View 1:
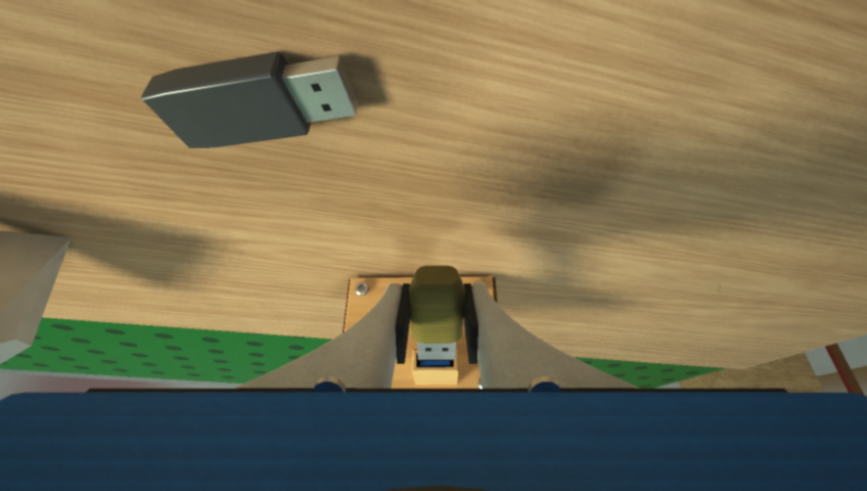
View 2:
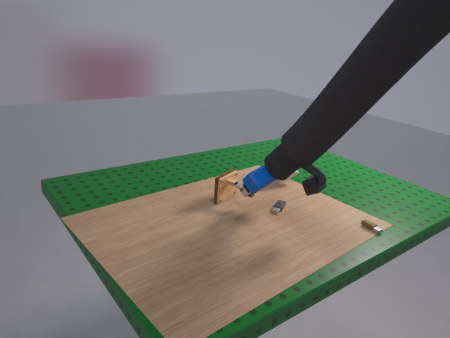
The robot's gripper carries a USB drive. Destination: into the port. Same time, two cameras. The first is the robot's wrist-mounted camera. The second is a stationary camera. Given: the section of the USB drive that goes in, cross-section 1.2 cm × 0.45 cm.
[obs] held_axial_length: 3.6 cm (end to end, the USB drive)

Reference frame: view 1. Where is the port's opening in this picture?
(434, 359)
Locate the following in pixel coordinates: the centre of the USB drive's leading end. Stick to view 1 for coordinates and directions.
(436, 353)
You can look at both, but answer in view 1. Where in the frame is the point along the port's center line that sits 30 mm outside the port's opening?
(432, 329)
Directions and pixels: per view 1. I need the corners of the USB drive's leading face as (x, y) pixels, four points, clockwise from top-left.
(418, 348), (455, 348), (455, 360), (418, 360)
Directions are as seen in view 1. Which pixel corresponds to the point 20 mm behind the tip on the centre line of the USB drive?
(436, 314)
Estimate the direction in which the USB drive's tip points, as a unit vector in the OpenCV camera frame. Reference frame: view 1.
[0.00, 0.76, 0.65]
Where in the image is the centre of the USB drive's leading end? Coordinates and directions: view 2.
(237, 184)
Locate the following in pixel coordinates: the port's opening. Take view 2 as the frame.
(236, 183)
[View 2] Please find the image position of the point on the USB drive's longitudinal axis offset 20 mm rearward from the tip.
(245, 190)
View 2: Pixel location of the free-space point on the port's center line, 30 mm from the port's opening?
(250, 188)
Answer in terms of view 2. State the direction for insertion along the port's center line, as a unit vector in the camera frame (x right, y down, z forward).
[-0.83, -0.26, 0.49]
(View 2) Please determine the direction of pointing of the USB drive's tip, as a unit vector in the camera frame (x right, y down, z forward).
[-0.76, -0.54, 0.37]
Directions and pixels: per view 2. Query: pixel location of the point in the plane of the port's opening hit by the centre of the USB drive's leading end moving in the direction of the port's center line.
(235, 184)
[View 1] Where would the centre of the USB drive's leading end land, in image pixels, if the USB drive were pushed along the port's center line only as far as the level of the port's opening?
(437, 356)
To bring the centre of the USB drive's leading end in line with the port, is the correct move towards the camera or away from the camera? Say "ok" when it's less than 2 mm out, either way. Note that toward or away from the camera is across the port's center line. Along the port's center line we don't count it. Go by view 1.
ok
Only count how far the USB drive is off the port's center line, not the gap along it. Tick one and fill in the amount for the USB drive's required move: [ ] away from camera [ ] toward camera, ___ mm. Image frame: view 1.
Toward camera, 1.0 mm
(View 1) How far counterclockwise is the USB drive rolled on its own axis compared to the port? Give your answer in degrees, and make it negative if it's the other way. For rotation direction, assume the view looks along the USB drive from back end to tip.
0
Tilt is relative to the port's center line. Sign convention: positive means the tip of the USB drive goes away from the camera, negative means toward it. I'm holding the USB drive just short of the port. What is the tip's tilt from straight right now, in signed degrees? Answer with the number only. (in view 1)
-18
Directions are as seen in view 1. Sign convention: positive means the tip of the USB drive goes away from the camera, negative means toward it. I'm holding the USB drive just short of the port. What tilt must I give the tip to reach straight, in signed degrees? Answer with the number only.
18
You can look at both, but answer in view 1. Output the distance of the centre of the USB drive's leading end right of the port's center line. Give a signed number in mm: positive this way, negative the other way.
0.8
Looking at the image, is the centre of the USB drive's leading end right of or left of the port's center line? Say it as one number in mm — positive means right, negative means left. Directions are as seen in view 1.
0.8
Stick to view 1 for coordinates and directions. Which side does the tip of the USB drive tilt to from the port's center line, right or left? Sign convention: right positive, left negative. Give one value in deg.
-3
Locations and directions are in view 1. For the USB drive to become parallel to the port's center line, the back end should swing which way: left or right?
left
